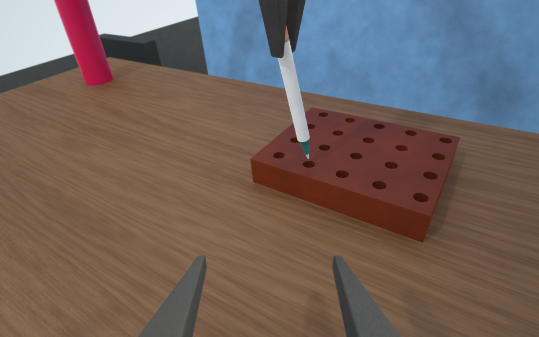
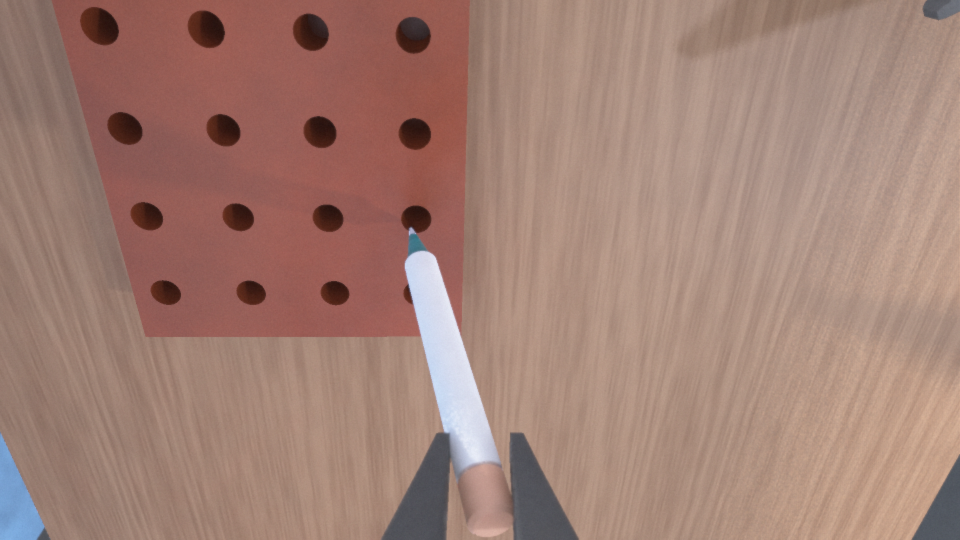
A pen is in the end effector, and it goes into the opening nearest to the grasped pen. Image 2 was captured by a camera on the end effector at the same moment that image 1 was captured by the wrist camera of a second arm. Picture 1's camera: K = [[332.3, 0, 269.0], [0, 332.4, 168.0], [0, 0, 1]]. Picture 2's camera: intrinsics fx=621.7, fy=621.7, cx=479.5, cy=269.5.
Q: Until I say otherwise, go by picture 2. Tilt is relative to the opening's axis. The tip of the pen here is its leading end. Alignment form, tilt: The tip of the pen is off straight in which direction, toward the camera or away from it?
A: The tip is off straight by 4.3° toward the camera.
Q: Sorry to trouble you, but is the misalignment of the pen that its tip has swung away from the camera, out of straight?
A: No
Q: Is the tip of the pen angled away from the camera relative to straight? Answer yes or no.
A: no
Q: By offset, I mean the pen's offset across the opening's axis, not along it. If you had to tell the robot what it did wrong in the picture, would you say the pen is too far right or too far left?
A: I'd say it's too far left.
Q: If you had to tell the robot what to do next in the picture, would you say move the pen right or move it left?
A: I'd say move it right.
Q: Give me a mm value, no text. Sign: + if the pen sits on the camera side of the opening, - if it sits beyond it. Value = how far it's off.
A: -2
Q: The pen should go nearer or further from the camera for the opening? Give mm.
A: Nearer, 2 mm.
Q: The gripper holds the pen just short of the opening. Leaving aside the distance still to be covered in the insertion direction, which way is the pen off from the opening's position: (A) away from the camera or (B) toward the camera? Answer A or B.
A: A
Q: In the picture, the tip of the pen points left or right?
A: left
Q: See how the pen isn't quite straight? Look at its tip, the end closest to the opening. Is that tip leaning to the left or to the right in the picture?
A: Left
